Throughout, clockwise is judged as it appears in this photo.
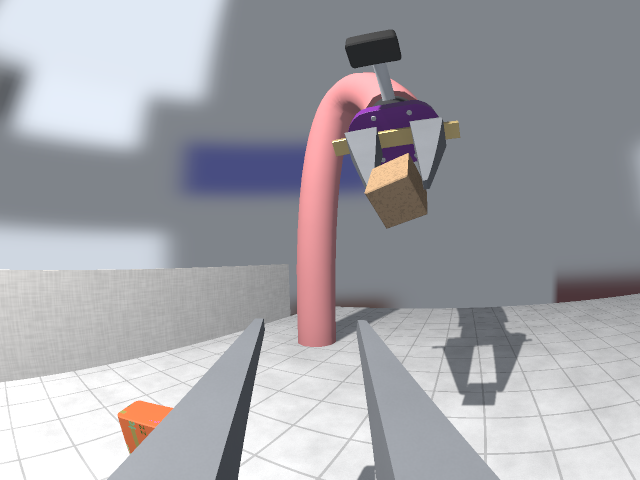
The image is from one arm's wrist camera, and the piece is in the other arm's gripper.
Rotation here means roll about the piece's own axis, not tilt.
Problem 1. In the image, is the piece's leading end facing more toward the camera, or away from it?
Toward

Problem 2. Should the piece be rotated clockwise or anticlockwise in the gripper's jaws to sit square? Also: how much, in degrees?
Clockwise, 18 degrees

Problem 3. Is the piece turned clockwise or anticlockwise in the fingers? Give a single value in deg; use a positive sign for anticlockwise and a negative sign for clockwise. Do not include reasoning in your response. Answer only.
18
